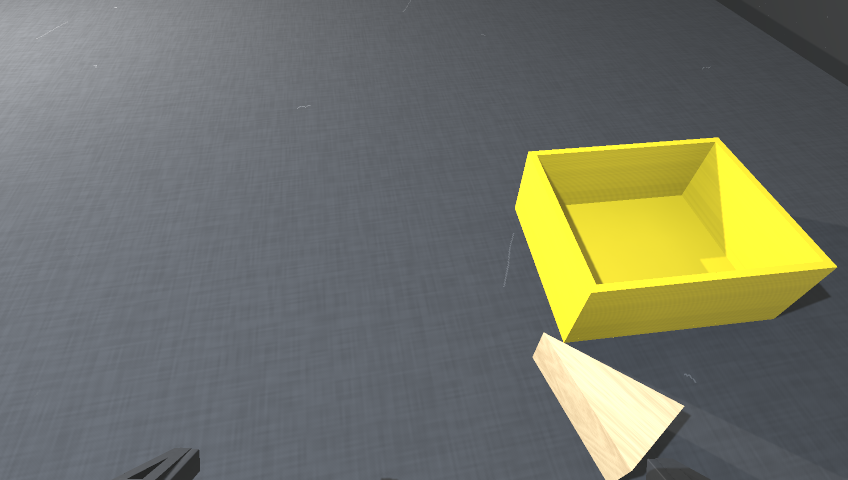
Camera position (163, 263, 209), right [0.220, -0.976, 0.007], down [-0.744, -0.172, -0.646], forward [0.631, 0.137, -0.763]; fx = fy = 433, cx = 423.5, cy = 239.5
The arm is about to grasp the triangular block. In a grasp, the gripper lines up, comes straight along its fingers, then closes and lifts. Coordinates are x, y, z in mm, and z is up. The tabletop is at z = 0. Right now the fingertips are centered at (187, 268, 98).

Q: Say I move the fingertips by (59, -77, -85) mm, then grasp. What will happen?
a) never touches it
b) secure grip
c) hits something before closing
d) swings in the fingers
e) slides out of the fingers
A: b
